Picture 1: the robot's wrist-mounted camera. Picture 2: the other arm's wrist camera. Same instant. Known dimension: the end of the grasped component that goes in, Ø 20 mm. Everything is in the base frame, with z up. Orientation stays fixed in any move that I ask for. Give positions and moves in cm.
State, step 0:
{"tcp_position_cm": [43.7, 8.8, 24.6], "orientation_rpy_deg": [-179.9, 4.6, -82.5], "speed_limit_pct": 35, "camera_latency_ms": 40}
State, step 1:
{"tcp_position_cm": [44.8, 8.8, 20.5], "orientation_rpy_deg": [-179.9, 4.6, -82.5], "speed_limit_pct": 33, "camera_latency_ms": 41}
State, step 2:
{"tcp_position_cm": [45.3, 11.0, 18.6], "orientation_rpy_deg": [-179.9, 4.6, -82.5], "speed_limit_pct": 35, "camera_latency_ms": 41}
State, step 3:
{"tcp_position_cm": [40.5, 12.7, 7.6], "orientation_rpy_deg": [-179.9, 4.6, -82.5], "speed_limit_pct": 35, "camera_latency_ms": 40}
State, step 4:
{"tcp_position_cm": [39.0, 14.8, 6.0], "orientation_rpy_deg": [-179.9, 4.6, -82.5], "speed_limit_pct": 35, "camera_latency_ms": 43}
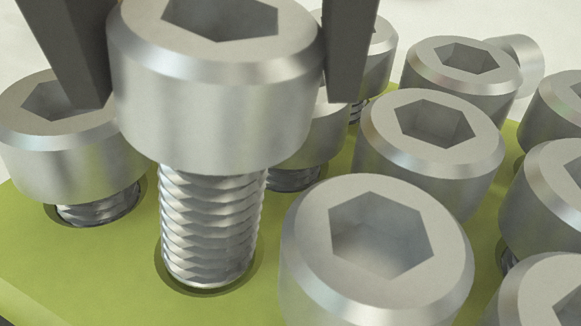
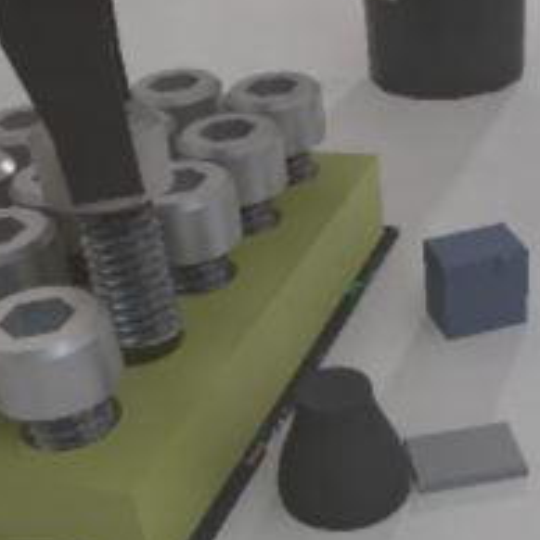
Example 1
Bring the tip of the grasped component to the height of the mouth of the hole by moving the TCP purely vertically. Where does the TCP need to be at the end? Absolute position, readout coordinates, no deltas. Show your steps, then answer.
Now at [39.0, 14.8, 6.0]
Move by [0.0, 0.0, -0.2]
x: 39.0 + 0.0 = 39.0
y: 14.8 + 0.0 = 14.8
z: 6.0 - 0.2 = 5.8
=> [39.0, 14.8, 5.8]
